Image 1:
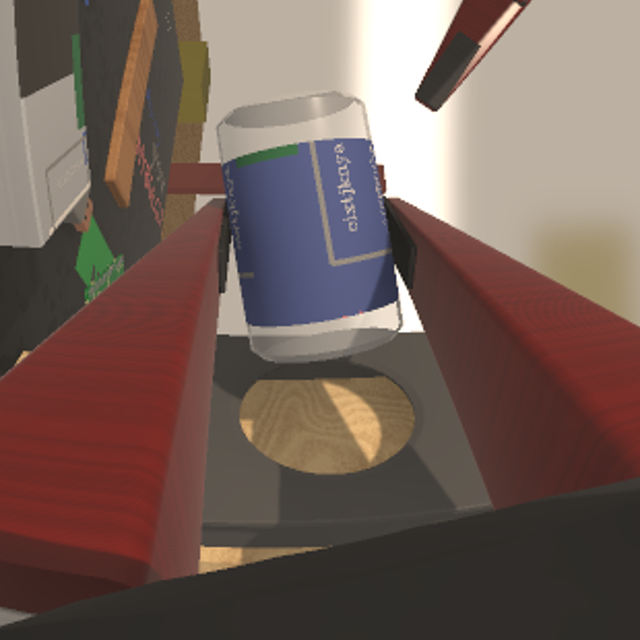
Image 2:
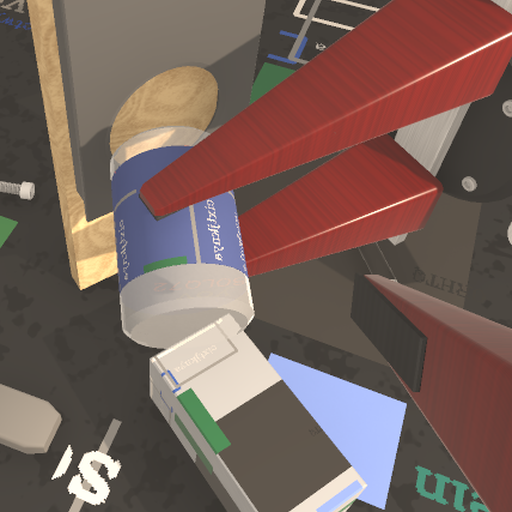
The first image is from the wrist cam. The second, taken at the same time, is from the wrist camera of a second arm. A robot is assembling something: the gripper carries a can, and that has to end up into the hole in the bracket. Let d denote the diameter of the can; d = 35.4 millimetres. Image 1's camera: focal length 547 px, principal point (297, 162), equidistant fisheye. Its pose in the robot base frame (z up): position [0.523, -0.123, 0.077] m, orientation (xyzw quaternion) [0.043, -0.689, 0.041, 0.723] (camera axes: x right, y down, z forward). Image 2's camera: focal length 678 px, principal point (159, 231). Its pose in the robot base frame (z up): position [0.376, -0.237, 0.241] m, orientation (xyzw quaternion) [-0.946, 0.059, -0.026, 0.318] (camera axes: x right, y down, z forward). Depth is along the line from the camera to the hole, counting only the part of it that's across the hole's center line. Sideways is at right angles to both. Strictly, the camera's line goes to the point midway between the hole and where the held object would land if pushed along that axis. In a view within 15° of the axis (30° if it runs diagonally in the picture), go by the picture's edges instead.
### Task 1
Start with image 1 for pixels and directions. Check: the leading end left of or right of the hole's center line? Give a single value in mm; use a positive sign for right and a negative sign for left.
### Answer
-1

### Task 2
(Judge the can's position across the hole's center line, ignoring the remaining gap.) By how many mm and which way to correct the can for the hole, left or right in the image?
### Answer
1 mm right

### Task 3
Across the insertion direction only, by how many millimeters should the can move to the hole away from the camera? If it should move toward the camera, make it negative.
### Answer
-8 mm

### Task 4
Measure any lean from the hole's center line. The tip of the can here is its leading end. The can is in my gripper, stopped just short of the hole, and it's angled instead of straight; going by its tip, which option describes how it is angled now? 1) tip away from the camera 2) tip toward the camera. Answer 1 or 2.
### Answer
2

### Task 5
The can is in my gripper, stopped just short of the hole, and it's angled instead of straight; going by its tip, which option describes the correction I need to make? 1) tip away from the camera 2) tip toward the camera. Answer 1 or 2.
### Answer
1

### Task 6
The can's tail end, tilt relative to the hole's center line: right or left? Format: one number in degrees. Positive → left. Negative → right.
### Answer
12
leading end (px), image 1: (328, 343)
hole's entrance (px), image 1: (327, 407)
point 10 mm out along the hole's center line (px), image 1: (329, 374)
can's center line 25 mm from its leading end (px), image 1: (310, 238)
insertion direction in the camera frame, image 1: [-0.02, 0.96, 0.28]
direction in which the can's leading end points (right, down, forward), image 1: [0.16, 0.98, -0.14]
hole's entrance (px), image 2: (167, 122)
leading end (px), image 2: (167, 157)
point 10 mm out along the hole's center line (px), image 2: (184, 142)
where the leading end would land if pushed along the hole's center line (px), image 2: (146, 130)
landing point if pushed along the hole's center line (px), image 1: (325, 386)

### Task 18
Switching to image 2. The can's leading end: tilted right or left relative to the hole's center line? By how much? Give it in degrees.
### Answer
26° right

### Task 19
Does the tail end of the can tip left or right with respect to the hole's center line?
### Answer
left

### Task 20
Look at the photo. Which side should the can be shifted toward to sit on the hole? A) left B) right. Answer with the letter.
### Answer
B

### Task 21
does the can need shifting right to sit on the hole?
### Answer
yes
